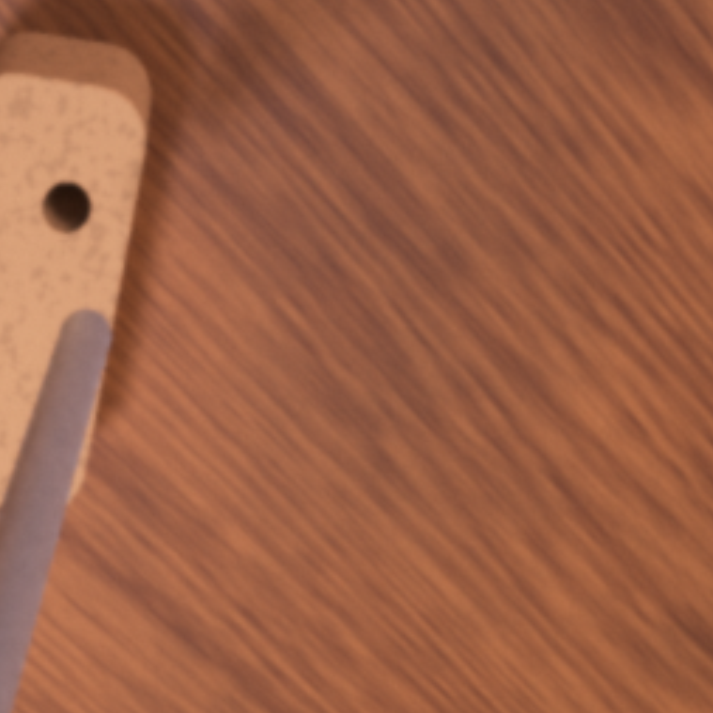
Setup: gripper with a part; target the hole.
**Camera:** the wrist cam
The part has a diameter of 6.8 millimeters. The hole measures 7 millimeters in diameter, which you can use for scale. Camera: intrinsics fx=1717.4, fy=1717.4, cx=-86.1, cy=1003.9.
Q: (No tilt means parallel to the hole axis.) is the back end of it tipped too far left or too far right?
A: left

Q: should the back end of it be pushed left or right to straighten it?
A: right

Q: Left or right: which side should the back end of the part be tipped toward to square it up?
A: Right

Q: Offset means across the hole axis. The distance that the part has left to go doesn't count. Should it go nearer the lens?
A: Yes

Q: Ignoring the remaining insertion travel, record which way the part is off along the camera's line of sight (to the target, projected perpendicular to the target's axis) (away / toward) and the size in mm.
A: Away, 5.5 mm

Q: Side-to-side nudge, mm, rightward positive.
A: -5.7 mm

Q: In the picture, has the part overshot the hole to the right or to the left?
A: It has overshot to the right.
